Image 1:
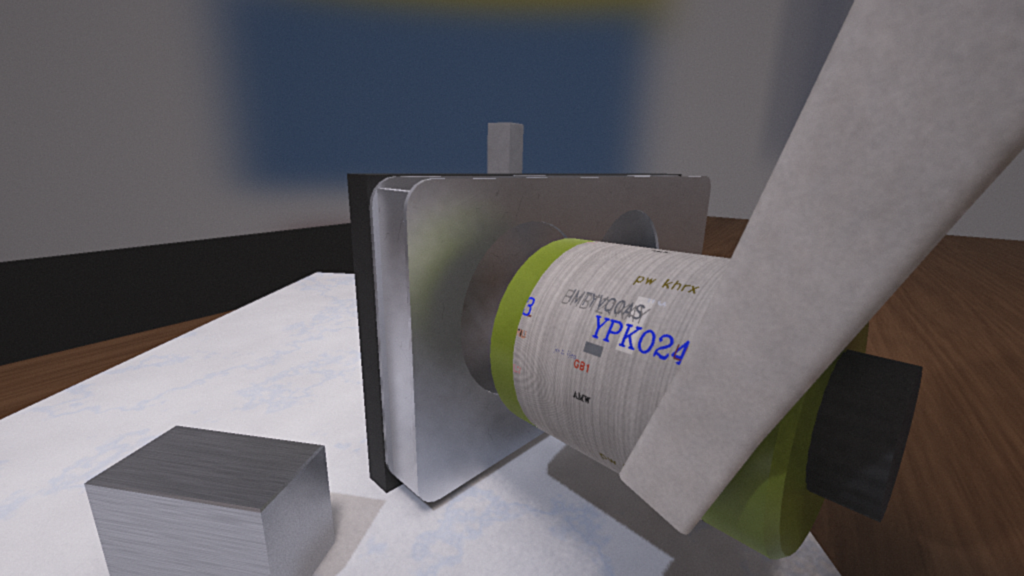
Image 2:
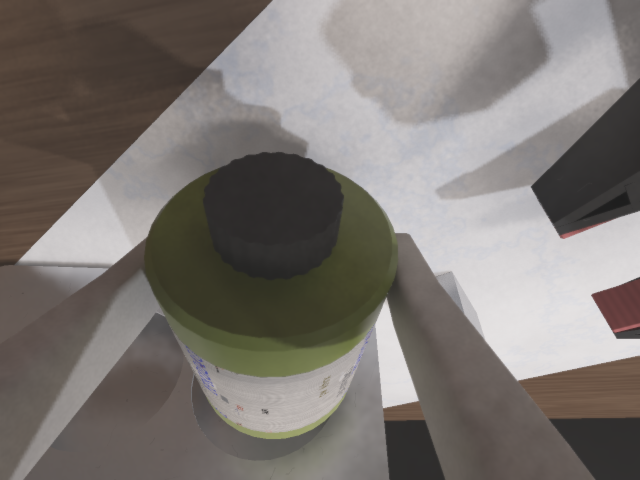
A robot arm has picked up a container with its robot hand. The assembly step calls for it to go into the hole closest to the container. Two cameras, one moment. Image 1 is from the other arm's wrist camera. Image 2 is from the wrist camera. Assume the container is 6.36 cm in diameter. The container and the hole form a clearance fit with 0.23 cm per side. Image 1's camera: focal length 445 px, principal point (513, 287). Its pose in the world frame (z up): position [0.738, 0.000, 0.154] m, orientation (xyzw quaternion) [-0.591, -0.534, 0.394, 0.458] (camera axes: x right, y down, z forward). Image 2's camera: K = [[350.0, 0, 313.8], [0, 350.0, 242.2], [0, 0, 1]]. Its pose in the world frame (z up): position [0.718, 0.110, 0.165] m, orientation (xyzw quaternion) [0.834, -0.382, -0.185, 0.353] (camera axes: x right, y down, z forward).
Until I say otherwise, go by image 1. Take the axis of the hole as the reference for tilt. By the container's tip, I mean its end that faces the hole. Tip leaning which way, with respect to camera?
Away from the camera.
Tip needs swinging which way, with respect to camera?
Toward the camera.
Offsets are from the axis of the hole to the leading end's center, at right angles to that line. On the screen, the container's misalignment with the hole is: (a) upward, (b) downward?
(b) downward
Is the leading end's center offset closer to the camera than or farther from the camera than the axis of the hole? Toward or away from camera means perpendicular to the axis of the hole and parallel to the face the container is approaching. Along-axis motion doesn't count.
Closer
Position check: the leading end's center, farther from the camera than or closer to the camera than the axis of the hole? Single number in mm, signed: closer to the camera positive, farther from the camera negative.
6.0
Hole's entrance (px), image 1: (528, 310)
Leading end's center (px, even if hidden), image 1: (557, 329)
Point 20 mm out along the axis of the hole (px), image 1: (570, 323)
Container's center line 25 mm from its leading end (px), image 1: (618, 350)
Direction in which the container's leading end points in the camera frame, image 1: [-0.68, -0.18, 0.71]
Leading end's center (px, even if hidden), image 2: (278, 356)
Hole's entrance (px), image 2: (266, 376)
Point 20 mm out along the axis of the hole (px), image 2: (261, 356)
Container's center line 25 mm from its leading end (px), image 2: (277, 328)
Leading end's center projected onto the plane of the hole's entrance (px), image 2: (281, 374)
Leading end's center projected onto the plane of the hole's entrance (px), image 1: (516, 316)
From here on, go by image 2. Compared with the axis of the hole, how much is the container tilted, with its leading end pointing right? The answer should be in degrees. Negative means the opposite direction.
-3
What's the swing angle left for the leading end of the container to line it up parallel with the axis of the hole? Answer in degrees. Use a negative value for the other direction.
-3
